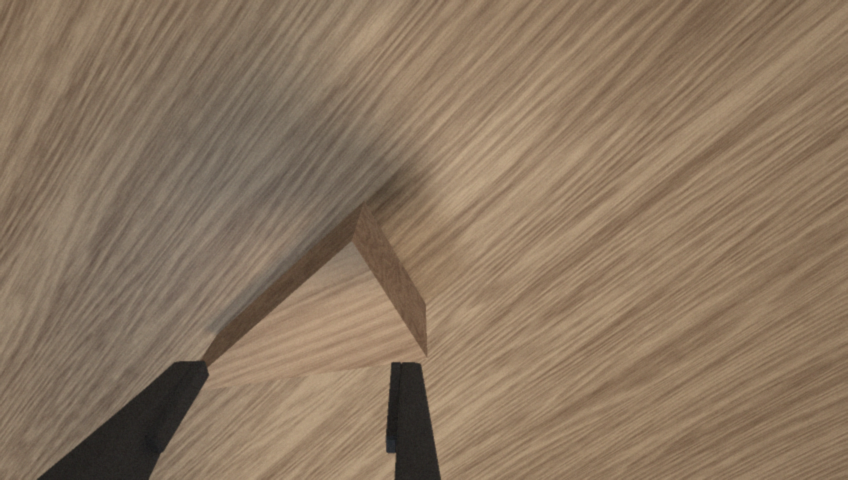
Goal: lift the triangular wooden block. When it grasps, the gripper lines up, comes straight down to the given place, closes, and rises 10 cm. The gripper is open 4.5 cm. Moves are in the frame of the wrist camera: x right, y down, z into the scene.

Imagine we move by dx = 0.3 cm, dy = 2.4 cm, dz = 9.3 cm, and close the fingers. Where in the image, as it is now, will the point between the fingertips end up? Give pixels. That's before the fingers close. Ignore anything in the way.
(365, 356)

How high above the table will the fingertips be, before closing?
1.0 cm

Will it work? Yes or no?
No
